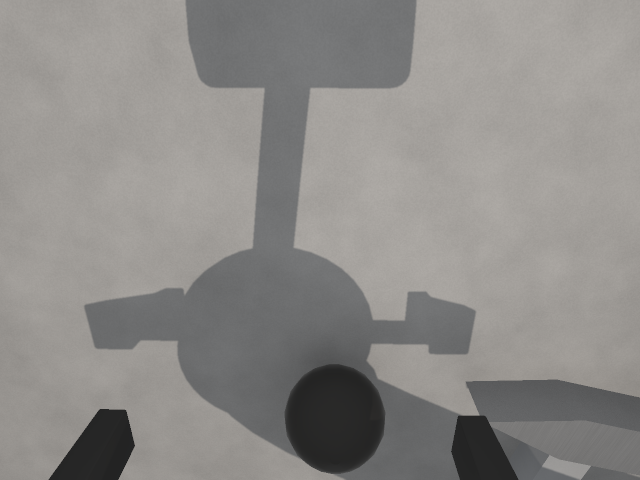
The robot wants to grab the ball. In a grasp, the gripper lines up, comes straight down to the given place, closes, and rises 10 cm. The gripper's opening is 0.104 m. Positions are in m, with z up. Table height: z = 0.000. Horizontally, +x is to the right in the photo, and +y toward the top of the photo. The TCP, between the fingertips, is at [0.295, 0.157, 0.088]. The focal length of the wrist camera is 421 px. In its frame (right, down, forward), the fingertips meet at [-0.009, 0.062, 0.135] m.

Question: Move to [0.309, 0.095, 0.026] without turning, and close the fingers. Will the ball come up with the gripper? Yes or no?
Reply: Yes

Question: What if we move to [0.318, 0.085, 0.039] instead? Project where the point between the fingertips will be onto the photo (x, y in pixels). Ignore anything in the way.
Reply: [351, 458]

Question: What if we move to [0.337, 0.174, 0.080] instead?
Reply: [424, 375]

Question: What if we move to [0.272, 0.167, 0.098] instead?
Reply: [211, 437]
